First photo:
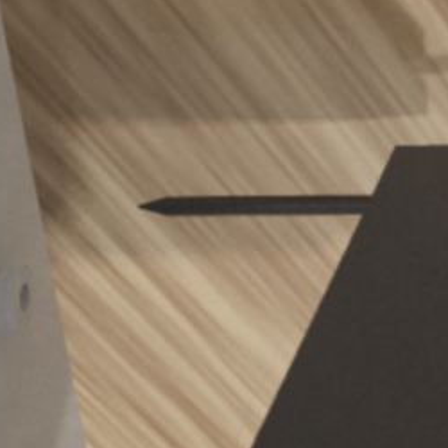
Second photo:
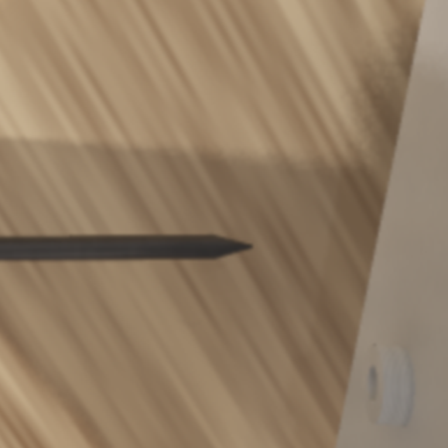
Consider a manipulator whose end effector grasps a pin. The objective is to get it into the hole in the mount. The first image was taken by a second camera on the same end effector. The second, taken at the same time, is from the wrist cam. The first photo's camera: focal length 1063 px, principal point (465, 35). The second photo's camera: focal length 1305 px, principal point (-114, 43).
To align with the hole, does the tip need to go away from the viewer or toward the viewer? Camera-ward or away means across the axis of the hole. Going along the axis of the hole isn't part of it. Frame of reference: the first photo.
Toward

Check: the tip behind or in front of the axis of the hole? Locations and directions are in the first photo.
Behind

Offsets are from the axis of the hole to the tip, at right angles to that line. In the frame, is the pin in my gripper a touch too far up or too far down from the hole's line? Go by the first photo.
up

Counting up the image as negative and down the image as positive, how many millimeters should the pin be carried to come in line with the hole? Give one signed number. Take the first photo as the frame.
+13.0 mm

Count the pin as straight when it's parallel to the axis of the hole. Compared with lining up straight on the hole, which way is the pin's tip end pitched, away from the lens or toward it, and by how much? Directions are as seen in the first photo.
Away from the lens, 5.3°

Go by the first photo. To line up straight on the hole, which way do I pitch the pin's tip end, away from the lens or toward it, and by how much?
Toward the lens, 5.3°
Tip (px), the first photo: (137, 206)
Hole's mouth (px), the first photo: (24, 297)
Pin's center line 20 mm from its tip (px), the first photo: (259, 205)
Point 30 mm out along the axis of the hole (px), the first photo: (238, 291)
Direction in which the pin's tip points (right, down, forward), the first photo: [-1.00, 0.02, 0.04]
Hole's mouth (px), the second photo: (372, 383)
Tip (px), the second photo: (253, 246)
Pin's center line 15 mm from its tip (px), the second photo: (135, 247)
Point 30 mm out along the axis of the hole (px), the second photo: (102, 361)
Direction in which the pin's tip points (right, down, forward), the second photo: [1.00, -0.02, -0.04]
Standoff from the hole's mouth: 10.2 mm
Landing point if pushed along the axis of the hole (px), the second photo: (334, 252)
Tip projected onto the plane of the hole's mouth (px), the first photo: (73, 208)

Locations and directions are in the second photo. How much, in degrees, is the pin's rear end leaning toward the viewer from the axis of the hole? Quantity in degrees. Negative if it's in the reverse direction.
+2.7

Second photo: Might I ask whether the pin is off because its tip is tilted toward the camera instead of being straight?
No
